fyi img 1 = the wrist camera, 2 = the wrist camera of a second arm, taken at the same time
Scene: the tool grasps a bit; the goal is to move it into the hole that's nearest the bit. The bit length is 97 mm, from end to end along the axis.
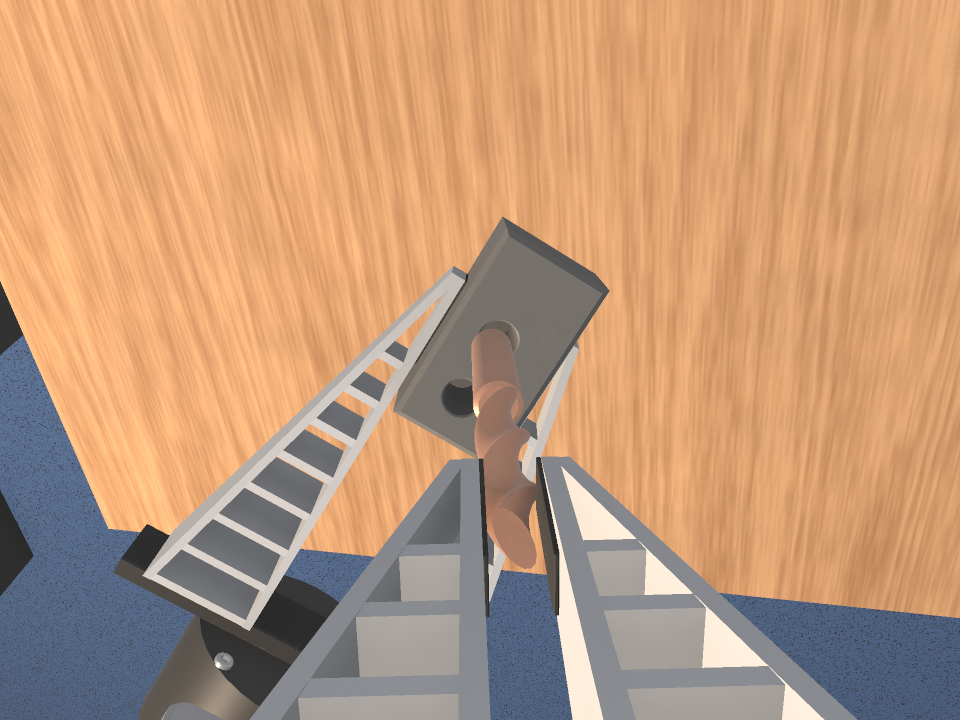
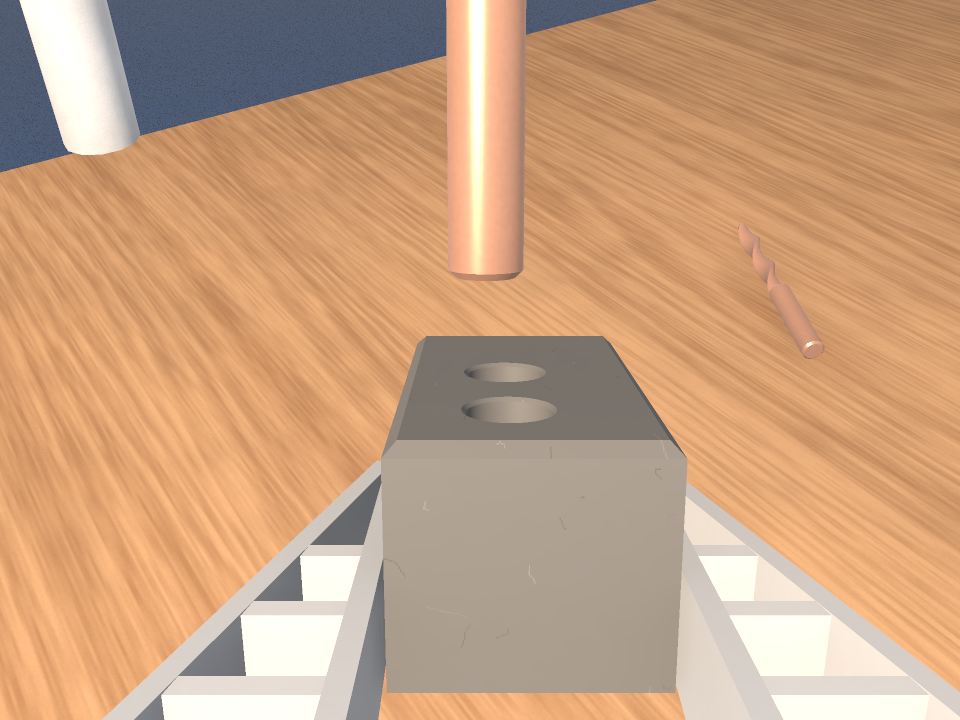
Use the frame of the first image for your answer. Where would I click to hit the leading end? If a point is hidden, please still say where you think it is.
[491, 347]

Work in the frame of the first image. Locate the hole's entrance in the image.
[498, 340]

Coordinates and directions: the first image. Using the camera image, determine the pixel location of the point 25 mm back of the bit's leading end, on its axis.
[495, 378]

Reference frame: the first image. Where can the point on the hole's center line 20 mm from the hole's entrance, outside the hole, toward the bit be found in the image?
[501, 362]

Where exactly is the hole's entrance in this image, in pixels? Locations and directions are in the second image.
[504, 371]

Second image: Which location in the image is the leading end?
[485, 276]

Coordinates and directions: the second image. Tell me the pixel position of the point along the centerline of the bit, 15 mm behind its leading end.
[486, 147]

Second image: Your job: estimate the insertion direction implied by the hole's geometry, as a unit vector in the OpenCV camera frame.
[0.00, 0.97, 0.22]

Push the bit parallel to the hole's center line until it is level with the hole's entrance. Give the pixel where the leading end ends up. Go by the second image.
[485, 372]

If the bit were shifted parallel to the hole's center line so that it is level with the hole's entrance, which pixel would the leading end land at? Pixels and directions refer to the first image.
[489, 335]

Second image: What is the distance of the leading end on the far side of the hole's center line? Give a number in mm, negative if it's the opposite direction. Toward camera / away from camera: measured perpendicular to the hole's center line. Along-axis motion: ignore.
-0.1

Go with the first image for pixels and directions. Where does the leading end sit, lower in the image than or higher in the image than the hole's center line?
Higher

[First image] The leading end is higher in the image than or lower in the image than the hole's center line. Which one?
Higher

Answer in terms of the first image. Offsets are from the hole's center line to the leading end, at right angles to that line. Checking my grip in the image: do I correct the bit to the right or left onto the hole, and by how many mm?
Right, 2.0 mm

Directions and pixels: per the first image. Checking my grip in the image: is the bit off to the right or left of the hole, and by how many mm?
Left, 2.0 mm
